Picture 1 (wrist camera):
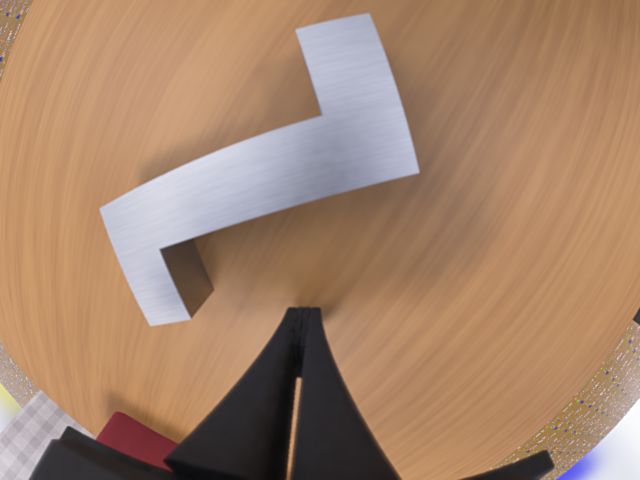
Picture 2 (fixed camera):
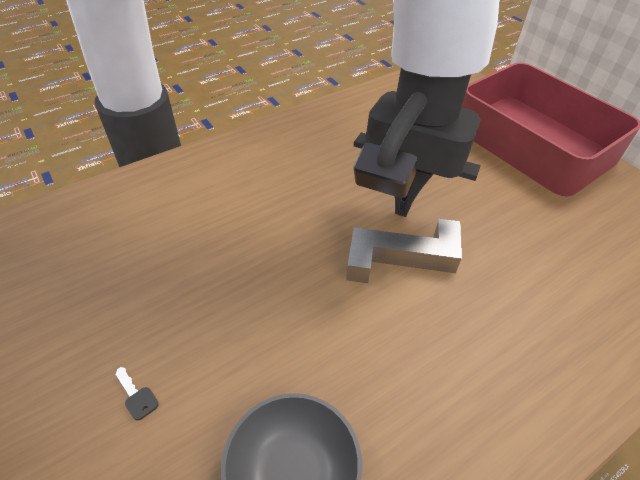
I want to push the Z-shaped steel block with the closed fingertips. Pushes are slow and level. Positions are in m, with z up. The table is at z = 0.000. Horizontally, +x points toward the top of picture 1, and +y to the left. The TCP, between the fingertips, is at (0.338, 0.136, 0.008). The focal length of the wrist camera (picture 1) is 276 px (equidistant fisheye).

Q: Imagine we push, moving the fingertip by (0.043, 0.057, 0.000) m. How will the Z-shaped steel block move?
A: It slides, and turns clockwise by about 25° (seen from above).
